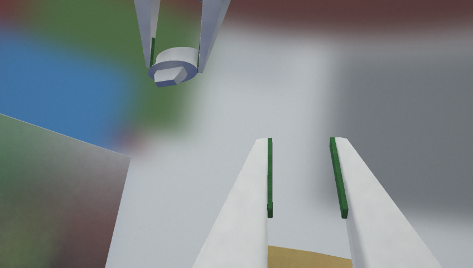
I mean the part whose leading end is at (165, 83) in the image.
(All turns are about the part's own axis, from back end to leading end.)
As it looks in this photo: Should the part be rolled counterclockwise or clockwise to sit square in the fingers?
Clockwise
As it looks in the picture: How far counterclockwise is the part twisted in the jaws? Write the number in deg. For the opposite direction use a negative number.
16.1
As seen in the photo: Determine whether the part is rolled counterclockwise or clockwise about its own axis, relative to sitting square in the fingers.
Counterclockwise
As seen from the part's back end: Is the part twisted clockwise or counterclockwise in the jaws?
Clockwise
